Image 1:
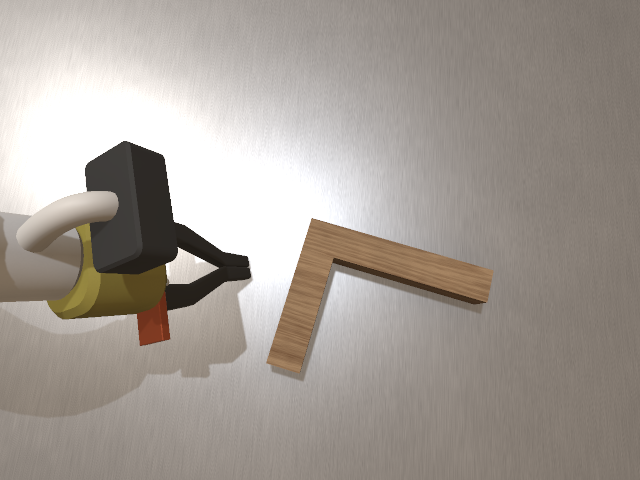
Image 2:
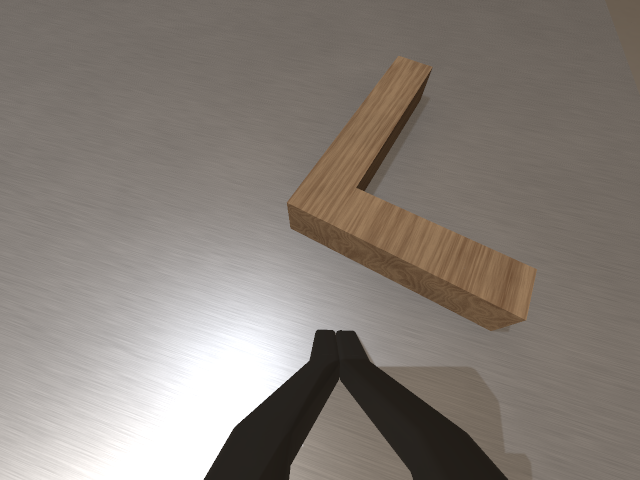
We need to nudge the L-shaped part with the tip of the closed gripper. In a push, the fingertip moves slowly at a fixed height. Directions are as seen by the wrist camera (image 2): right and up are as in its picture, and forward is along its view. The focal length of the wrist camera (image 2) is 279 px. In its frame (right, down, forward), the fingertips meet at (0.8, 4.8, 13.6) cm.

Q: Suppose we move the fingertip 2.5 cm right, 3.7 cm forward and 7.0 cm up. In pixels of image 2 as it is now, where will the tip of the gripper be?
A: (372, 205)

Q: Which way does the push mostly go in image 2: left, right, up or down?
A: up

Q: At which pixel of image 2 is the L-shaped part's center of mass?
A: (385, 178)

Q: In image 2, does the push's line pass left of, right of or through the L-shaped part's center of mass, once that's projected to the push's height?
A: Through it

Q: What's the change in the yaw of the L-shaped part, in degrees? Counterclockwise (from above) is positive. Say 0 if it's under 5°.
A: 0
